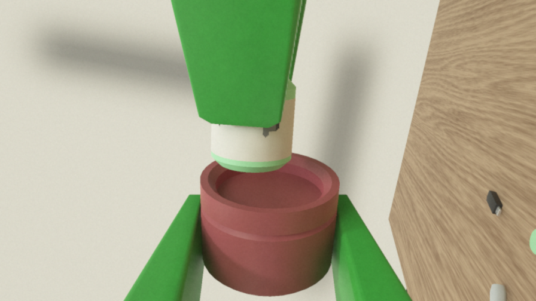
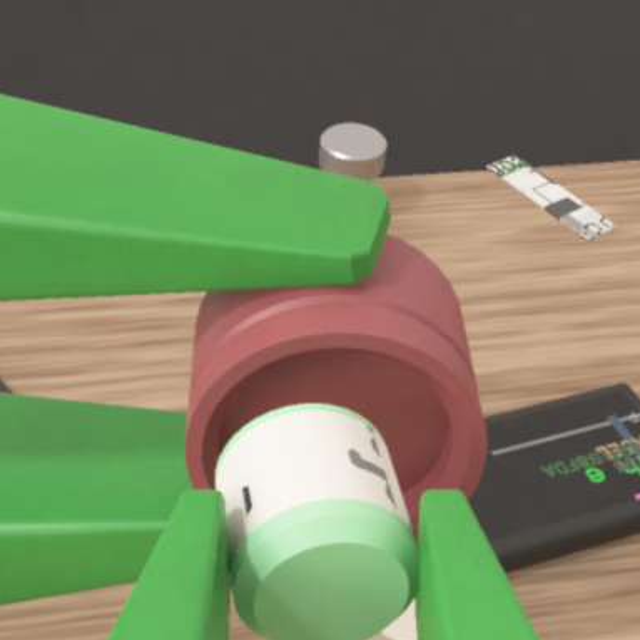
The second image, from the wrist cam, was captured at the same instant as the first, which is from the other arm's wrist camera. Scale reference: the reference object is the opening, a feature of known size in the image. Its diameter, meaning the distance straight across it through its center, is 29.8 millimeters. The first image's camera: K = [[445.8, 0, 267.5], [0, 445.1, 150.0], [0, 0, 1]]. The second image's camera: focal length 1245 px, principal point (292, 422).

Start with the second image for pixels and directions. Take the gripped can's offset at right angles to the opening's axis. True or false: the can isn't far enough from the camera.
True

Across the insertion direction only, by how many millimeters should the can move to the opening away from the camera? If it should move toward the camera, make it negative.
+5 mm

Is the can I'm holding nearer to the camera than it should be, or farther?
It's nearer than it should be.

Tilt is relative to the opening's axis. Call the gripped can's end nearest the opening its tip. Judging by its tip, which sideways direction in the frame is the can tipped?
Left

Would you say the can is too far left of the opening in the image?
Yes

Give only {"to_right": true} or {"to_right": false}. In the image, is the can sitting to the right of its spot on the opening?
{"to_right": false}

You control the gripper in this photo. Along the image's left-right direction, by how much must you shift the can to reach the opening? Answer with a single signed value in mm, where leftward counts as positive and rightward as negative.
-4 mm
